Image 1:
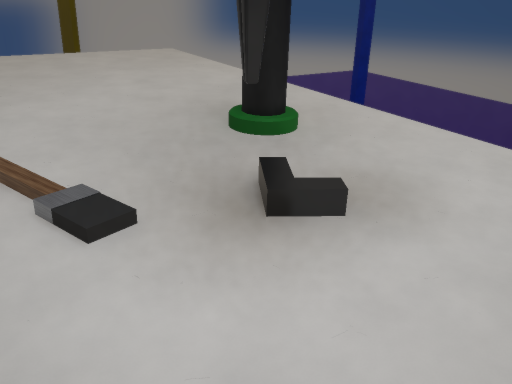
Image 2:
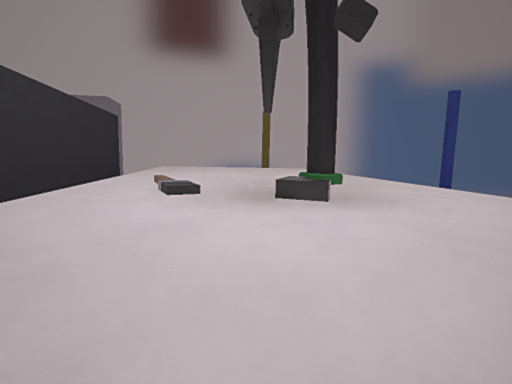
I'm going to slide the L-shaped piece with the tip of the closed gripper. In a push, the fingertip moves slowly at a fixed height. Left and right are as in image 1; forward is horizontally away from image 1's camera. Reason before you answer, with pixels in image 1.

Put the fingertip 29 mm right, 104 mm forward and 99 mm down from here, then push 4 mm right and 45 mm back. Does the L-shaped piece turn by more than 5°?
Center of mass: (290, 188)
Path: (277, 163) to (283, 180)
Looking along the push, its line passes 1 mm right of the center of mass.
That leaves almost no lever to turn it.
Answer: No
